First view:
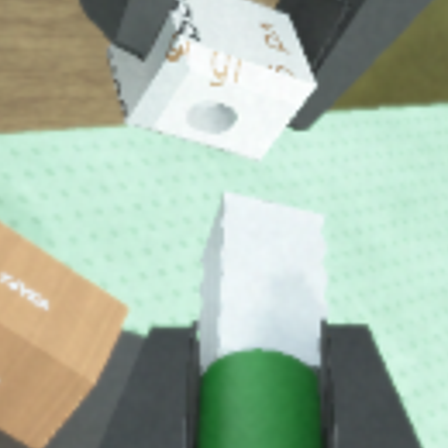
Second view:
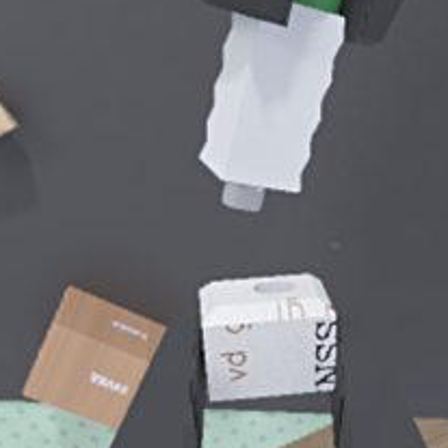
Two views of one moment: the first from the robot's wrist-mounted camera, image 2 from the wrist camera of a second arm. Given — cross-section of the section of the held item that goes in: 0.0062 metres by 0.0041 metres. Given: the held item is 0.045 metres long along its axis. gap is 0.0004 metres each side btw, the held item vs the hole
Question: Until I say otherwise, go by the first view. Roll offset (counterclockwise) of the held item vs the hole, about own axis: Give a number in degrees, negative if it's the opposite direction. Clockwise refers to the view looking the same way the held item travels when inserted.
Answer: 15

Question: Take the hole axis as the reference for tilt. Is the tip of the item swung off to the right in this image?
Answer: Yes.

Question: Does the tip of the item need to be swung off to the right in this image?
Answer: No.

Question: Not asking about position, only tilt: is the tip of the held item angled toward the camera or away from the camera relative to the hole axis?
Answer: Away

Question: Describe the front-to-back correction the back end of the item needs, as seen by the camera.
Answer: Leaning away from the camera

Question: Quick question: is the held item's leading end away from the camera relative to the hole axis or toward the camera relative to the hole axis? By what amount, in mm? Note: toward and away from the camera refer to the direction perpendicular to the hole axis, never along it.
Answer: Away, 4.1 mm

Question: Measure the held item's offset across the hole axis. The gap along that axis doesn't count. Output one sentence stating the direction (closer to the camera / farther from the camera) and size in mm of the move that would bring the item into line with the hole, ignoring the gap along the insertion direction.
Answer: Move it 4.1 mm closer to the camera.

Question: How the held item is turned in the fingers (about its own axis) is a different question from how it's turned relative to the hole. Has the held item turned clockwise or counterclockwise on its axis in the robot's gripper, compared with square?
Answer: Clockwise

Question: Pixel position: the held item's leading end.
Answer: x=261, y=211

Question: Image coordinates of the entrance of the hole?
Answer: x=211, y=117

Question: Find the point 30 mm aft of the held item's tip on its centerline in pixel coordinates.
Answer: x=260, y=392

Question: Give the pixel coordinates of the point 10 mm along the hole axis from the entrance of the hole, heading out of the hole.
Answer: x=229, y=174

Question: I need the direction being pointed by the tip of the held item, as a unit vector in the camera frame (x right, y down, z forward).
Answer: [0.02, -0.77, 0.64]

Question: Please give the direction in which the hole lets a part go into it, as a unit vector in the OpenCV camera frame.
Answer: [-0.24, -0.83, 0.50]

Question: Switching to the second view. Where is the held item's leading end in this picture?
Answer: x=241, y=205

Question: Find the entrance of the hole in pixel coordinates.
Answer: x=274, y=287

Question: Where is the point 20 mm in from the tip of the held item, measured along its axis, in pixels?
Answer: x=274, y=72

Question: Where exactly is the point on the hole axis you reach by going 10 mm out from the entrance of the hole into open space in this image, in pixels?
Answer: x=271, y=228

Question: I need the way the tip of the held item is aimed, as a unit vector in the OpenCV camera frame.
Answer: [-0.26, 0.86, 0.45]

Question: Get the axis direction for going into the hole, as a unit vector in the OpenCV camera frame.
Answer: [0.04, 0.87, 0.50]

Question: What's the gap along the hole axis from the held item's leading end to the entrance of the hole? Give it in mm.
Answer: 13.8 mm

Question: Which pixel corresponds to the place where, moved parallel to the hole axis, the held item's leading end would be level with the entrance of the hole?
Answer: x=246, y=286

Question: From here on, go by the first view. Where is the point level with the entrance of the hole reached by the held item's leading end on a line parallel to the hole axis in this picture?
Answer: x=235, y=133
